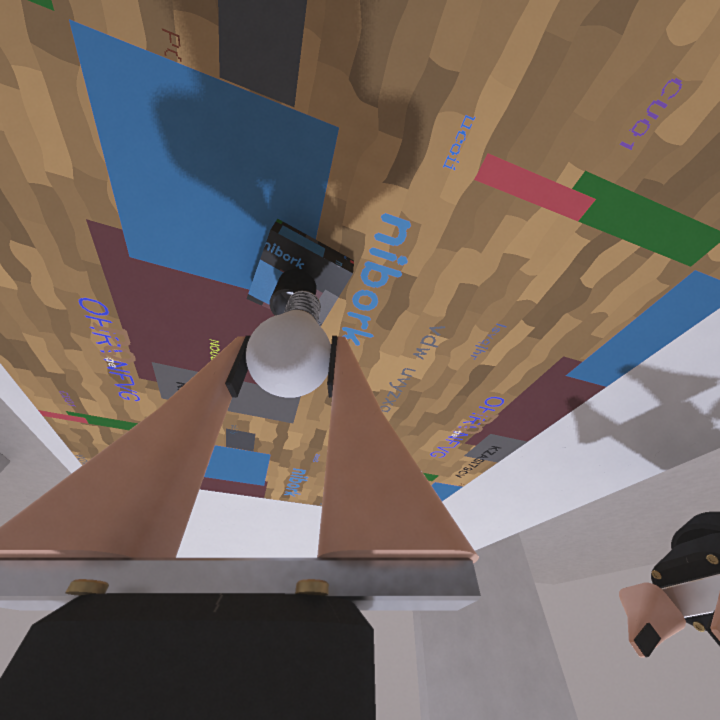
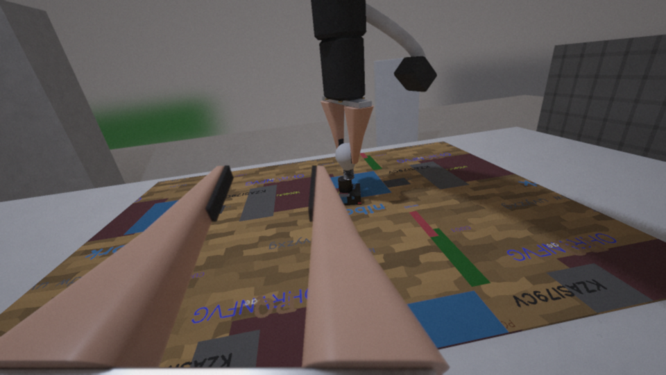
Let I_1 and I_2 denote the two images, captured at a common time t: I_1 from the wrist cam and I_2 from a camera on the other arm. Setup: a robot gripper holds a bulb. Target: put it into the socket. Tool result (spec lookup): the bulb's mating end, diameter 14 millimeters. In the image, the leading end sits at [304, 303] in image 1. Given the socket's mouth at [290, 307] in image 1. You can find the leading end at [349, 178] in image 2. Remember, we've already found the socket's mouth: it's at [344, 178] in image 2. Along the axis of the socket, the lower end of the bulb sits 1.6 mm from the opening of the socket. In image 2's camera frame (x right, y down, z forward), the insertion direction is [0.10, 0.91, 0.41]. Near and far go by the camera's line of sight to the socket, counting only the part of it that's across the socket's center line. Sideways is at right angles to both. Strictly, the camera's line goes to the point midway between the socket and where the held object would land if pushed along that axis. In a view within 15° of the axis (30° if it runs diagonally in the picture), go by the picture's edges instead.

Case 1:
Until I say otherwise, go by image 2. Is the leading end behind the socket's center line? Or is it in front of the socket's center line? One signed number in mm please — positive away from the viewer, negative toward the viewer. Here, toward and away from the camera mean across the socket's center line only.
-4.8
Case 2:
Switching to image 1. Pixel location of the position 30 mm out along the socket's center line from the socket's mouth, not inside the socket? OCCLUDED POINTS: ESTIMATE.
[274, 354]
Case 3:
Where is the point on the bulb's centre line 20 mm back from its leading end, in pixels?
[296, 334]
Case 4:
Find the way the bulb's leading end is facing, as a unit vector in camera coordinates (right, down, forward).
[0.03, -0.71, 0.70]
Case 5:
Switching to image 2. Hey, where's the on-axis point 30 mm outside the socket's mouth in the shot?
[342, 156]
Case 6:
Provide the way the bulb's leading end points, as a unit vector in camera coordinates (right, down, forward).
[0.11, 0.90, 0.42]
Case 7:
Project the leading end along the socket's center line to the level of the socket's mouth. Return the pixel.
[349, 179]
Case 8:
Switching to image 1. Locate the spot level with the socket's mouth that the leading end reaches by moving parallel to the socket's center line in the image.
[305, 301]
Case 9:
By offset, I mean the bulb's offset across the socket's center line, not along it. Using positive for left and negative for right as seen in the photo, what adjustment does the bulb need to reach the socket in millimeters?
+5.3 mm
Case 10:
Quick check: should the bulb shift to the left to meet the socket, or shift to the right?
It should shift to the left.
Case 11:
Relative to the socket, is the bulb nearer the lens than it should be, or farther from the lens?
Nearer
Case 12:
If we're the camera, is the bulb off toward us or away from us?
toward us
